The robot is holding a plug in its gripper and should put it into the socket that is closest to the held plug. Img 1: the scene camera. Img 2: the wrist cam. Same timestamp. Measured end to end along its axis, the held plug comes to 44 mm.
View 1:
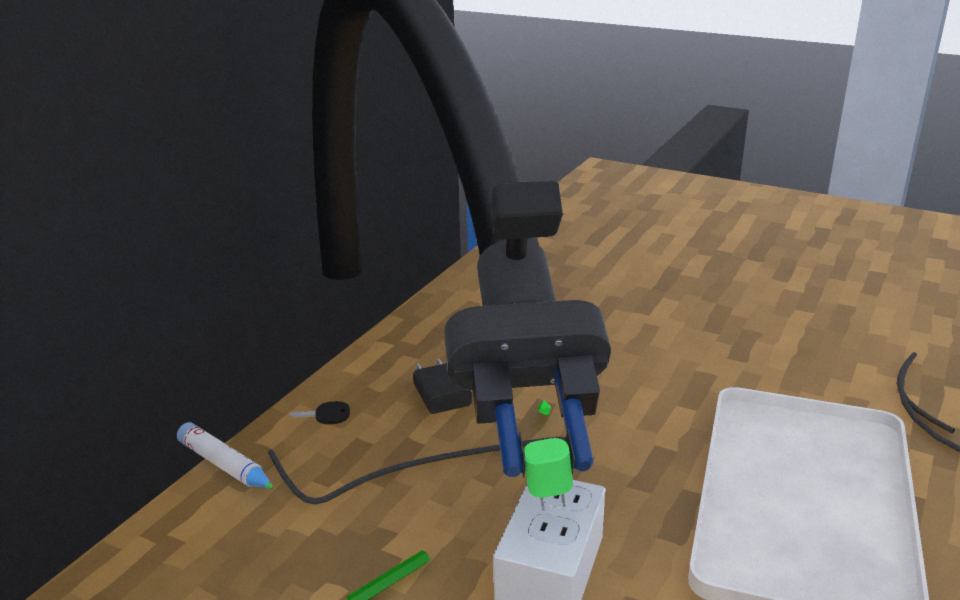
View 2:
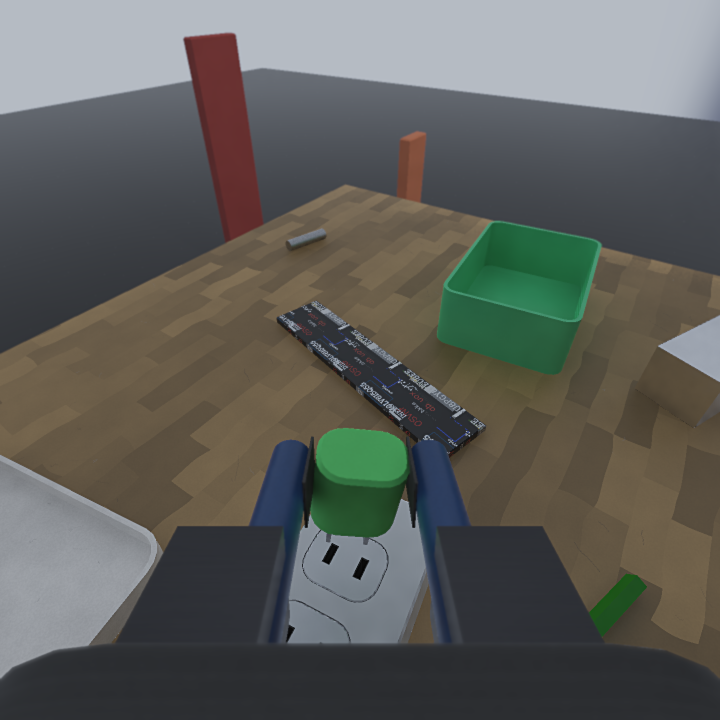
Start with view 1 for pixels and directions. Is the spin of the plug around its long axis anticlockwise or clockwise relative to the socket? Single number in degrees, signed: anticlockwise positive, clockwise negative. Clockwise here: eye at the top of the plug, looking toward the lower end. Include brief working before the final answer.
Across its lower end, its midline runs from (541, 507) to (564, 503)
Matched to the socket, that would run from (541, 504) to (564, 507)
So it's rolled about 26° anticlockwise
Answer: 26
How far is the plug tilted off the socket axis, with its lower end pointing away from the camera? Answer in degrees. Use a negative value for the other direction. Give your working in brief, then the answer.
Lower end at (553, 505)
30 mm back along its center line: (548, 468)
If it were straight, that would be at (554, 466)
The difference has a component of 1.6 px nearer to the camera
At about 1.08 px/mm, that's 1.6 / 1.08 = 1.5 mm
Its top leans asin(1.5 / 30) = 3° that way, so its lower end points further from the camera
Answer: 3
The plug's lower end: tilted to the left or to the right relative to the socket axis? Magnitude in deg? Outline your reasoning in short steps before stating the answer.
Lower end at (553, 505)
30 mm back along its center line: (548, 468)
If it were straight, that would be at (554, 466)
The difference has a component of 6.3 px to the left
At about 1.7 px/mm, that's 6.3 / 1.7 = 3.7 mm
Its top leans asin(3.7 / 30) = 7° that way, so its lower end points to the right
Answer: right, 7°
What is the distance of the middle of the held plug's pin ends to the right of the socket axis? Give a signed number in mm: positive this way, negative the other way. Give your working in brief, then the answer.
Lower end at (553, 505), socket at (553, 529)
Gap along the axis ≈ 18.7 mm
Pushed straight in, it lands at (552, 529)
Its miss has a component of 1.3 px to the left
Scale that way ≈ 1.63 px/mm
Offset = 1.3 / 1.63 = 0.8 mm
Answer: -0.8
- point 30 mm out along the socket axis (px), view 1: (554, 491)
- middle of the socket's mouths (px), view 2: (345, 561)
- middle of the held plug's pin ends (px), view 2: (346, 535)
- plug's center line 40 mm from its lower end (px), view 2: (362, 462)
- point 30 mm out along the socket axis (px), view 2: (343, 517)
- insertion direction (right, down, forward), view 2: [0.00, 0.76, 0.65]
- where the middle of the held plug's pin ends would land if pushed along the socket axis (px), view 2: (347, 561)
